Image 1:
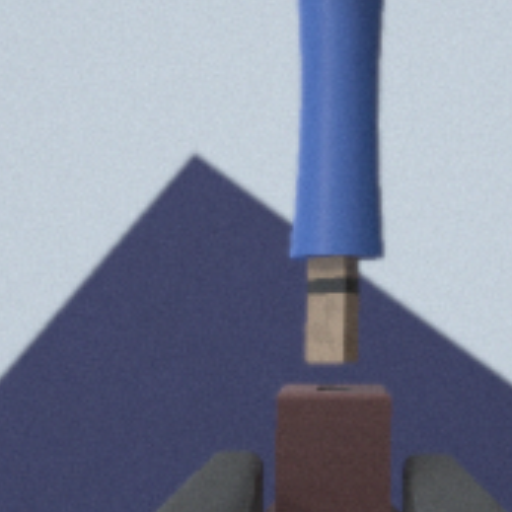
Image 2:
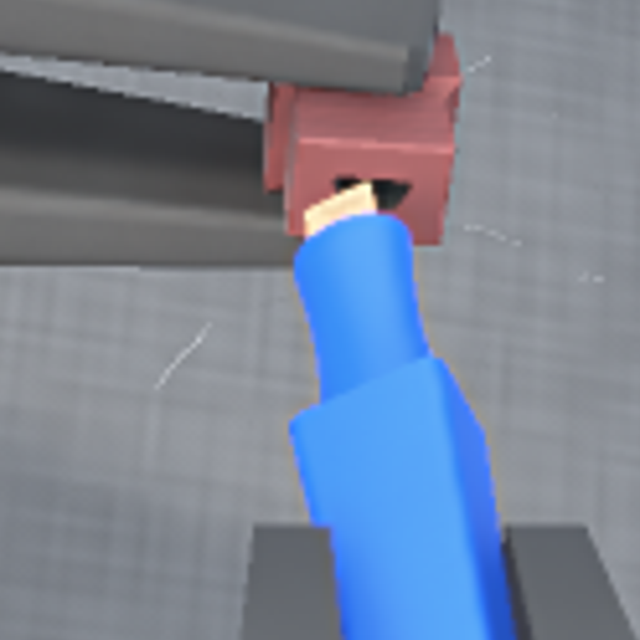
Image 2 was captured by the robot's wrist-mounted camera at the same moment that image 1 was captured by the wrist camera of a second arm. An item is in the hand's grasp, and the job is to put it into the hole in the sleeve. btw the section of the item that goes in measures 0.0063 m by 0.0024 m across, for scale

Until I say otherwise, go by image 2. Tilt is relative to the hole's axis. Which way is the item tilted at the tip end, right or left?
Left

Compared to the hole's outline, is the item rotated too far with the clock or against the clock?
against

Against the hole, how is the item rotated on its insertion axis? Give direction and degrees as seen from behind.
Anticlockwise 32°

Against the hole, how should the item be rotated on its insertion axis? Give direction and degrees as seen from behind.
Clockwise 32°

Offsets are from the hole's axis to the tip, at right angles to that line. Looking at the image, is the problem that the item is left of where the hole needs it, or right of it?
It's left of it.
